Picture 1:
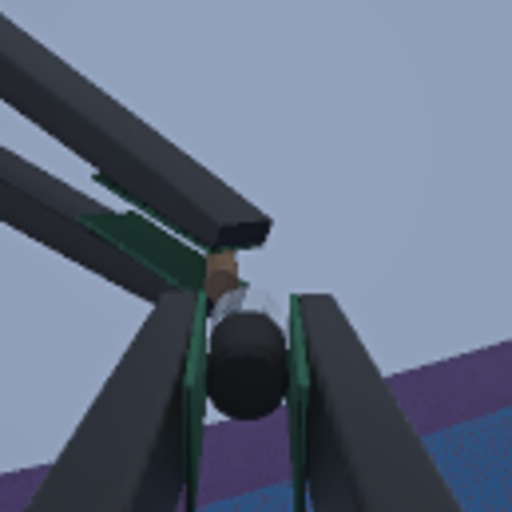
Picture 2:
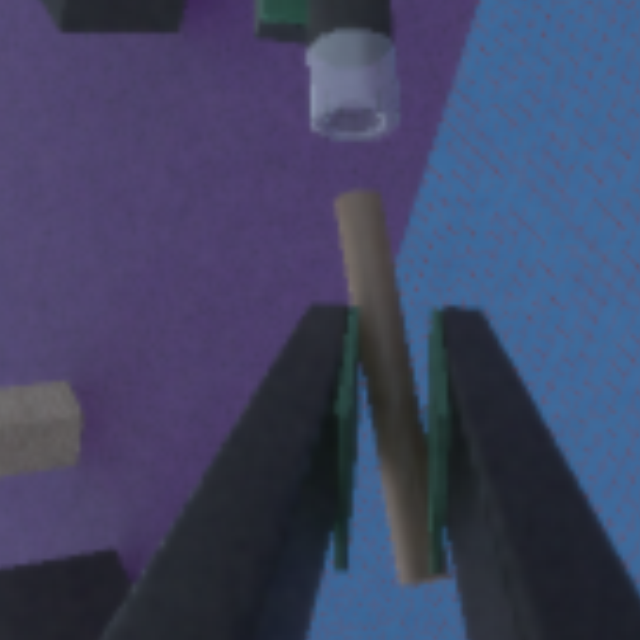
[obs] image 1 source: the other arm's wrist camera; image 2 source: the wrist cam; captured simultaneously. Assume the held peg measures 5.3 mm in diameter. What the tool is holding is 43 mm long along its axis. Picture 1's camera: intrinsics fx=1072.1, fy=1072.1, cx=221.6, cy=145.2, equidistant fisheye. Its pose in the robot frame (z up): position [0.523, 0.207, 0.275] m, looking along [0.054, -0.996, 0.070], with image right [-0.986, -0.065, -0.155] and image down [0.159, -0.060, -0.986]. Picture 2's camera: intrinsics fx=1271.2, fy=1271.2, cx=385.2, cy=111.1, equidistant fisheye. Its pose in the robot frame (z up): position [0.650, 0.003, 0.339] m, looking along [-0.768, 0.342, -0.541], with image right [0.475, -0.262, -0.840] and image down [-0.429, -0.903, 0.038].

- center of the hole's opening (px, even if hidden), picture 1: [247, 321]
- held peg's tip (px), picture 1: [222, 286]
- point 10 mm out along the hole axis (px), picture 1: [247, 299]
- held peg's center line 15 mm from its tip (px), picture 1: [221, 268]
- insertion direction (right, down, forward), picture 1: [-0.03, 0.17, -0.98]
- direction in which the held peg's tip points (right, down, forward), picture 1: [0.00, 0.07, -1.00]
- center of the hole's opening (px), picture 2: [355, 124]
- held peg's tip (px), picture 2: [358, 199]
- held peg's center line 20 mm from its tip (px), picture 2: [388, 370]
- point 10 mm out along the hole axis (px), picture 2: [359, 201]
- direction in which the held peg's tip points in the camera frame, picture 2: [-0.16, -0.88, 0.45]
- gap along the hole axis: 12 mm
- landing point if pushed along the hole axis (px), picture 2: [353, 107]
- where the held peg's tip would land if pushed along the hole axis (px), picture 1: [219, 311]
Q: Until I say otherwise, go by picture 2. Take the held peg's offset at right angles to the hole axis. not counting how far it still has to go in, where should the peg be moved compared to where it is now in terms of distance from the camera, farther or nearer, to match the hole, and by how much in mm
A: farther, 4 mm
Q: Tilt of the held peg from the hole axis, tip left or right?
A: left
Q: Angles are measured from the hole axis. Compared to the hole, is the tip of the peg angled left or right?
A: Left.
